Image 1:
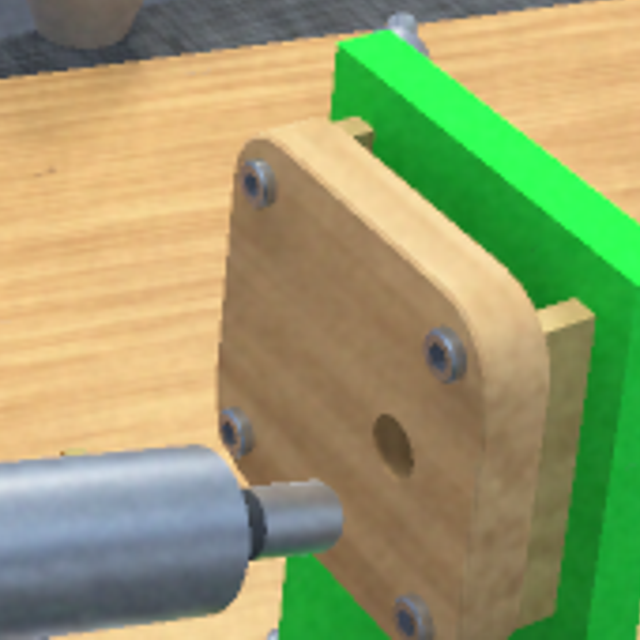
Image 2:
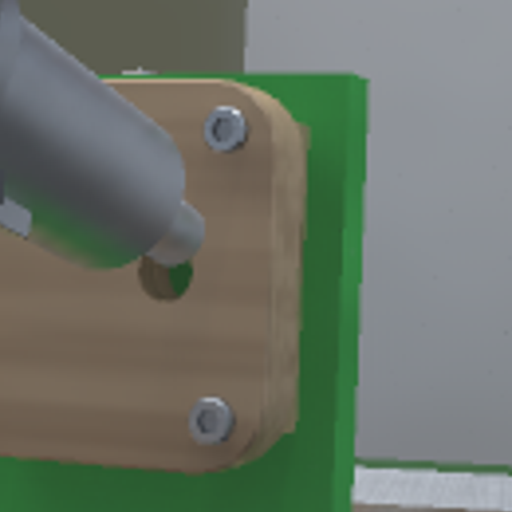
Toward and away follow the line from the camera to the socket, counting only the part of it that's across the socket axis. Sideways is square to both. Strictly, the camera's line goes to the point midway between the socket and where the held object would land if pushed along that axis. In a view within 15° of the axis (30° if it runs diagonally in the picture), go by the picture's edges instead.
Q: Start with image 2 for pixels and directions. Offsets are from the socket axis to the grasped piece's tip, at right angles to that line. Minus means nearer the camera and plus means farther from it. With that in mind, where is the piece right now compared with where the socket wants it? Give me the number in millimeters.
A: -8.1 mm

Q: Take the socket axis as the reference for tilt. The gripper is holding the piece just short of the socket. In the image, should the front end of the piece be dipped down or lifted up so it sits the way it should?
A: up

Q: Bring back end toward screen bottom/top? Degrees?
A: Toward screen bottom, 14.1°

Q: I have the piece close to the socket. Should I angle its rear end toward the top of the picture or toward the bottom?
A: Bottom

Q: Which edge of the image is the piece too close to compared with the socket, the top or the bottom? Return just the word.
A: top

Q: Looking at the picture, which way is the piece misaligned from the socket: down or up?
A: Up
